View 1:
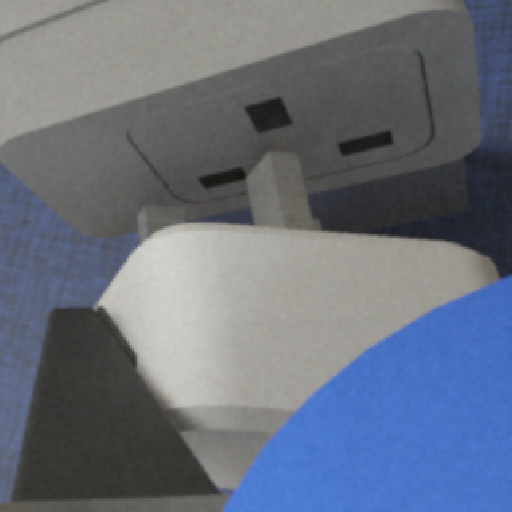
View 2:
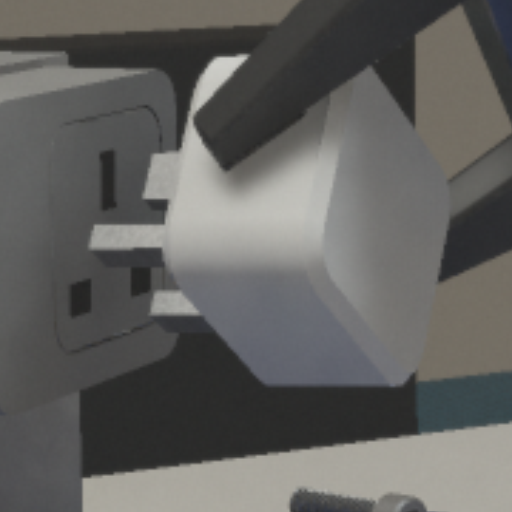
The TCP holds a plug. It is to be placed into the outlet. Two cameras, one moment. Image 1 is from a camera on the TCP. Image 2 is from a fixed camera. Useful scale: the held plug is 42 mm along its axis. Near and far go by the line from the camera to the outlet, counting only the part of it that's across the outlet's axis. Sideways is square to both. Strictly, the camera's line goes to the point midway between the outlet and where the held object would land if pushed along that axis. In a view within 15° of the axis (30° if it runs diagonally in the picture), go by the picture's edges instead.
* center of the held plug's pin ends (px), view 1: (249, 187)
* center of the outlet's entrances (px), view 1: (279, 137)
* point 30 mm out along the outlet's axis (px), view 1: (328, 318)
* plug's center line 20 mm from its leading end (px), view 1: (271, 308)
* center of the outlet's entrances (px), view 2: (109, 228)
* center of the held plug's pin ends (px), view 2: (140, 225)
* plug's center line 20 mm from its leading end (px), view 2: (257, 223)
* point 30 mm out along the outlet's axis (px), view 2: (285, 236)
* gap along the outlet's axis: 8 mm
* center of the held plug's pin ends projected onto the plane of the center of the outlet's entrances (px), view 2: (93, 222)
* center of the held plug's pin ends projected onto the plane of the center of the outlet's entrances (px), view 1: (238, 143)
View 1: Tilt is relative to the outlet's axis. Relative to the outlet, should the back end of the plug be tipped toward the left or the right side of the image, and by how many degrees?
Toward the right side, 2.5 degrees
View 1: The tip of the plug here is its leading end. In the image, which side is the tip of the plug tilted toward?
Right
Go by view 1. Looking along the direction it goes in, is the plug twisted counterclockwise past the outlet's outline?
No.
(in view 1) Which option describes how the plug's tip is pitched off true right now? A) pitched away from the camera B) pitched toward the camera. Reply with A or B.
A
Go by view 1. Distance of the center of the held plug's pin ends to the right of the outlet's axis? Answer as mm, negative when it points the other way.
-6
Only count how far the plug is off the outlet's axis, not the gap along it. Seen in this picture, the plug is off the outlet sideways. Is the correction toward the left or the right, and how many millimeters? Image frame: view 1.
Toward the right, 6 mm
